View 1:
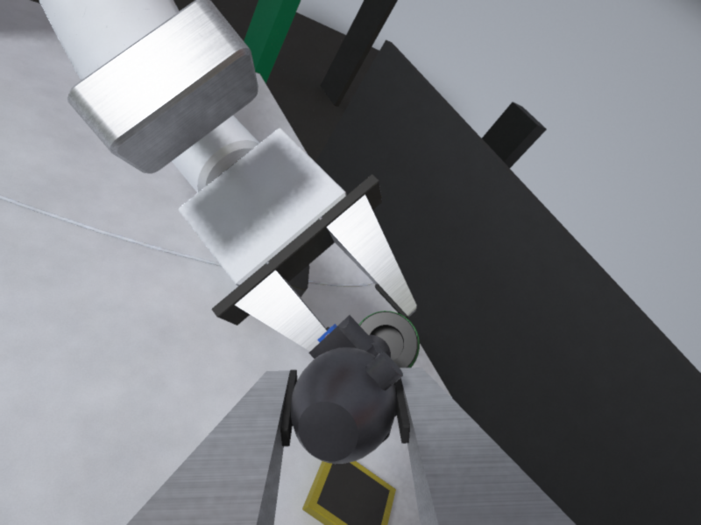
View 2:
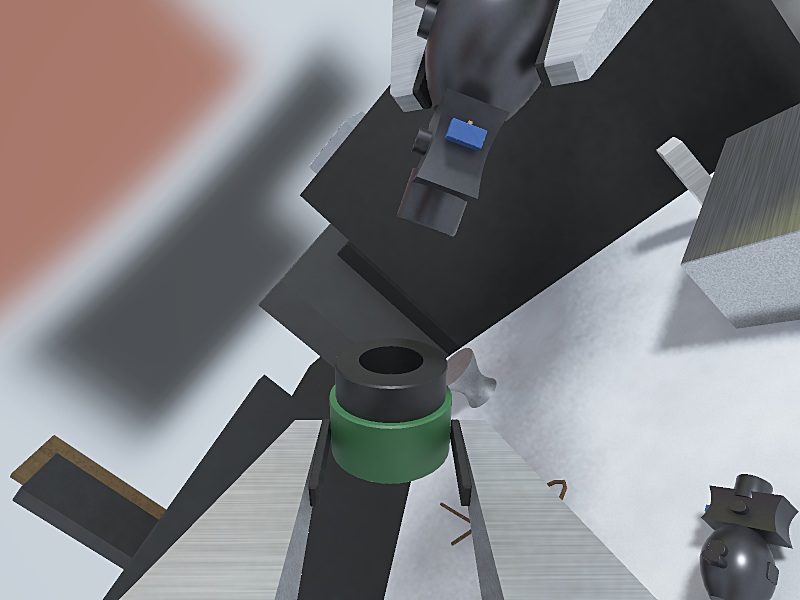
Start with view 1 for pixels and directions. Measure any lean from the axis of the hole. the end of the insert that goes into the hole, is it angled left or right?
right
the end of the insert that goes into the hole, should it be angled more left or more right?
left
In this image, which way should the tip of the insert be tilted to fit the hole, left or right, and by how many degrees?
Left, 8.2 degrees
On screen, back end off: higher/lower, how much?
Lower, 19.2°
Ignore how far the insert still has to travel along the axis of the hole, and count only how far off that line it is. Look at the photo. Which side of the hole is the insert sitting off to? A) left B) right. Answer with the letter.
A
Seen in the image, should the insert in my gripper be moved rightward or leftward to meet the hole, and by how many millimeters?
Rightward, 5 mm
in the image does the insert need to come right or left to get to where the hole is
right
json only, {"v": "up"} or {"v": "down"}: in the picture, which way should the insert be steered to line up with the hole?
{"v": "up"}
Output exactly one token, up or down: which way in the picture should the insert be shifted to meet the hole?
up
